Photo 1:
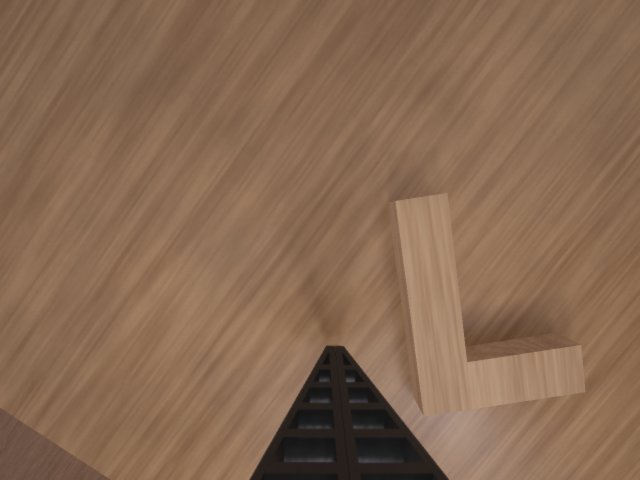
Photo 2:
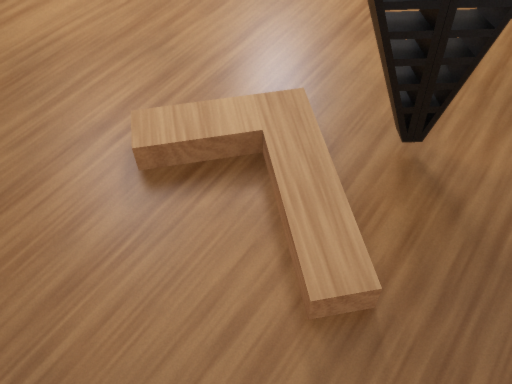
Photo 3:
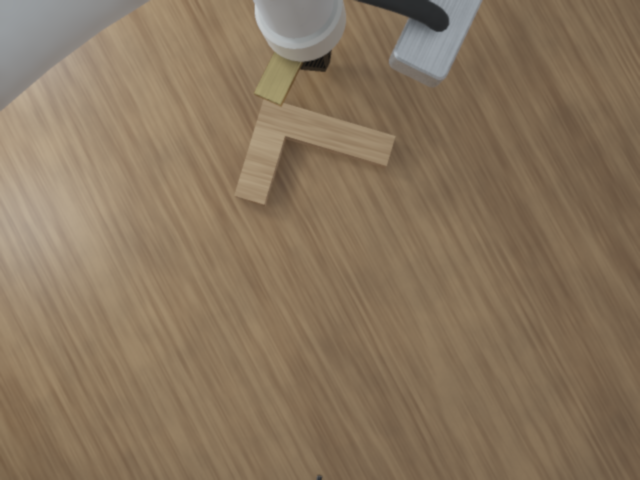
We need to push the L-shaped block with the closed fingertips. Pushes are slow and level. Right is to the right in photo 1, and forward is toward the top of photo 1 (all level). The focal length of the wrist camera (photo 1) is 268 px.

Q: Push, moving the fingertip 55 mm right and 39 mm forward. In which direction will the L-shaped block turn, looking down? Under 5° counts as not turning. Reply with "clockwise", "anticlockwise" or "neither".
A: clockwise

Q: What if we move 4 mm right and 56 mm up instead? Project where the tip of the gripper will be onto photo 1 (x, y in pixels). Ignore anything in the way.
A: (354, 433)
